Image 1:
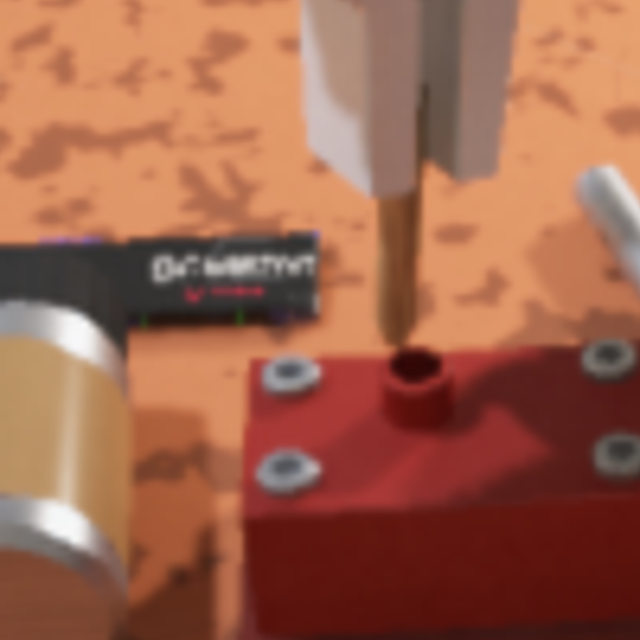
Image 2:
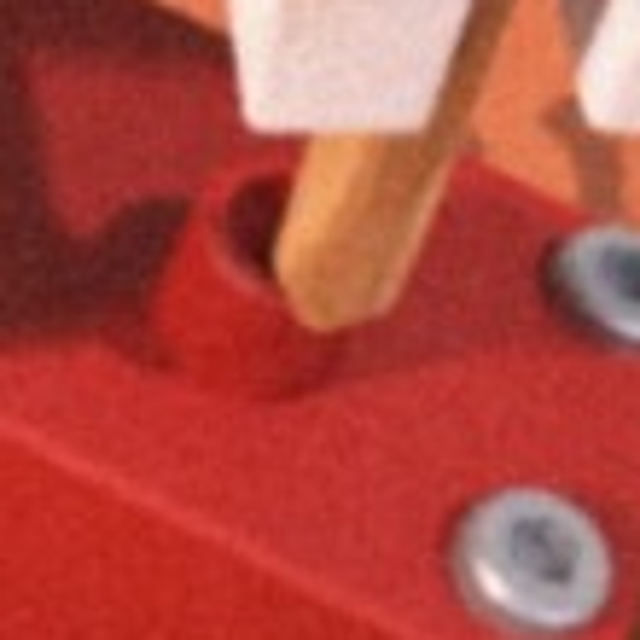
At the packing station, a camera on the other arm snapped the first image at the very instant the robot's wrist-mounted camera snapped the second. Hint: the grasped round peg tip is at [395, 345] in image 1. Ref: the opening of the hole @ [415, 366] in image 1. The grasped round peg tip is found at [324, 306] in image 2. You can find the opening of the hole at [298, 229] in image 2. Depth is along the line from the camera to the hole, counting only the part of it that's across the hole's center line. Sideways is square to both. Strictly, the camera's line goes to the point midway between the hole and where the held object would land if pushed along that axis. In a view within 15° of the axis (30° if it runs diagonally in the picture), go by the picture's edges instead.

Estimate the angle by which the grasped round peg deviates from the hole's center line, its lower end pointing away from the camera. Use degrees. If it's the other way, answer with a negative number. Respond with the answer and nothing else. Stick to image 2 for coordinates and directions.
+11
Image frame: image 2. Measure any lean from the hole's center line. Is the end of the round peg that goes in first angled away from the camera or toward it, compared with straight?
away
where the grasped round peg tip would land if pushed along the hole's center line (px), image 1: [395, 348]
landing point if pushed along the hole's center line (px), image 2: [320, 312]
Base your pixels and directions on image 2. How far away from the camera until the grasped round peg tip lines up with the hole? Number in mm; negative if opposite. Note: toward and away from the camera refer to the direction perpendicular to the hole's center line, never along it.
+3.7
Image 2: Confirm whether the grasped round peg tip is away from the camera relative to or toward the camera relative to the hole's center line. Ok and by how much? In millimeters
toward, 3.7 mm
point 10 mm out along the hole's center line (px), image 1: [410, 299]
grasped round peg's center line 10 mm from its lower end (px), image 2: [376, 165]
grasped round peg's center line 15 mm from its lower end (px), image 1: [399, 231]
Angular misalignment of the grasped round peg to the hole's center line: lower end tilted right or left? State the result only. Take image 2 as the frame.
right
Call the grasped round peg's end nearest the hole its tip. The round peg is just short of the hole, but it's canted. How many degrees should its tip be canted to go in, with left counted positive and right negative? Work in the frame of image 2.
+5°
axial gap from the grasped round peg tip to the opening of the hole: 0.4 mm
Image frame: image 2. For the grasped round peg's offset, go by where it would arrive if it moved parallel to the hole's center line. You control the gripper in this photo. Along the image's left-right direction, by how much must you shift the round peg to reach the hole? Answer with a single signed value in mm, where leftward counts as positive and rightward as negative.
+2.5 mm
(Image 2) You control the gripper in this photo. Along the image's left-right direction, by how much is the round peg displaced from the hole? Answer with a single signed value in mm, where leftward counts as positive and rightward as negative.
-2.5 mm
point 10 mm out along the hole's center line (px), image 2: [381, 65]
